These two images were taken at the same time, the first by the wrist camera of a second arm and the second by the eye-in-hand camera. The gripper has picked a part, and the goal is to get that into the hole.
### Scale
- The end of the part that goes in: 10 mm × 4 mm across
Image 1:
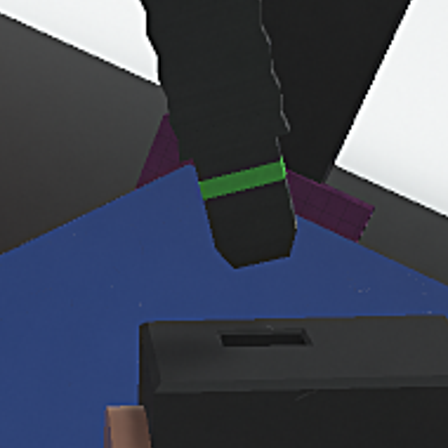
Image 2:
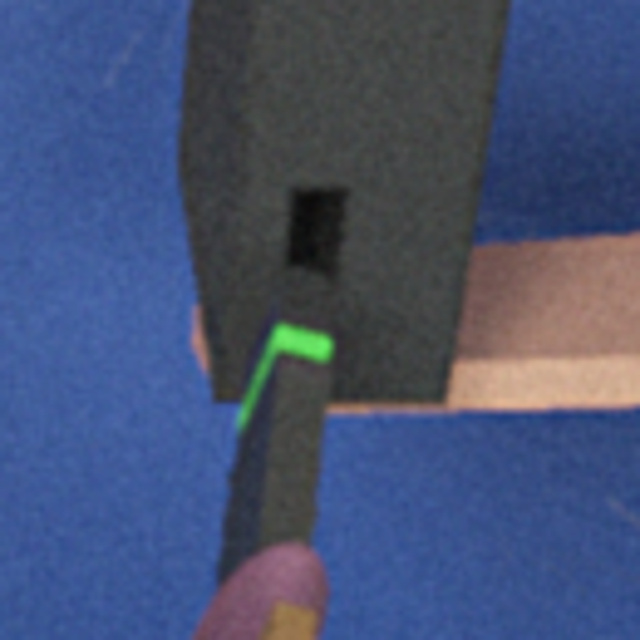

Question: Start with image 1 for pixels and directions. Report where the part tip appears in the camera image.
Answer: (262, 260)
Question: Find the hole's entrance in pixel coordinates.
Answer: (263, 337)
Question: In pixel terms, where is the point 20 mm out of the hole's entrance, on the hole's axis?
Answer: (273, 181)
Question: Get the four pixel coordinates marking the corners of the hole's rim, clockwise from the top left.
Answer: (219, 331), (300, 329), (308, 343), (224, 345)
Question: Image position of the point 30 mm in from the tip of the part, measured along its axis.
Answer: (203, 15)
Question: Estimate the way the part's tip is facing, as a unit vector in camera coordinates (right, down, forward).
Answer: [0.28, 0.91, 0.30]
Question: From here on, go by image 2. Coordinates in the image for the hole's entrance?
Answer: (314, 249)
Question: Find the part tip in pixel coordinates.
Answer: (292, 300)
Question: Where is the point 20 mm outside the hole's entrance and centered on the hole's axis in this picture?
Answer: (341, 358)
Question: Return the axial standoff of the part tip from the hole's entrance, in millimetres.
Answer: 9 mm
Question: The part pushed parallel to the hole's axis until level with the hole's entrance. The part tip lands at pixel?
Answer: (281, 252)
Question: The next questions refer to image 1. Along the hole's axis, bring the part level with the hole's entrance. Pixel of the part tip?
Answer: (257, 329)
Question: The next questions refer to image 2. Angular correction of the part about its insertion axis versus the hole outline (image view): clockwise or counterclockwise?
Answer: counterclockwise
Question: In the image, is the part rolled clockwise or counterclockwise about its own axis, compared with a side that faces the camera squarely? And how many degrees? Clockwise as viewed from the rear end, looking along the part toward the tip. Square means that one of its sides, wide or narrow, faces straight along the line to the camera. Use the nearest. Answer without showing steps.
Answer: Clockwise, 13°
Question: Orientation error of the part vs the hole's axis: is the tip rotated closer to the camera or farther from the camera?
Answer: Closer
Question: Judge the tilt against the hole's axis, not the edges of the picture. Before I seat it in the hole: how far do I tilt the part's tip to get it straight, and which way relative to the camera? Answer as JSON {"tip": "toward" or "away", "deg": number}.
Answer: {"tip": "away", "deg": 12}
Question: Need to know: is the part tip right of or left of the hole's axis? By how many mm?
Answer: Left, 3 mm
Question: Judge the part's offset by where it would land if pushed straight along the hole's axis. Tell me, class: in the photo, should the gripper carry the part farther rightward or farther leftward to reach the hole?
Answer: It should carry it farther rightward.
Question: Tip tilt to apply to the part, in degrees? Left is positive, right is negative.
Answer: +12°
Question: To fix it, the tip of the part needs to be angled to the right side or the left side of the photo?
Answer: It needs to be angled to the left side.
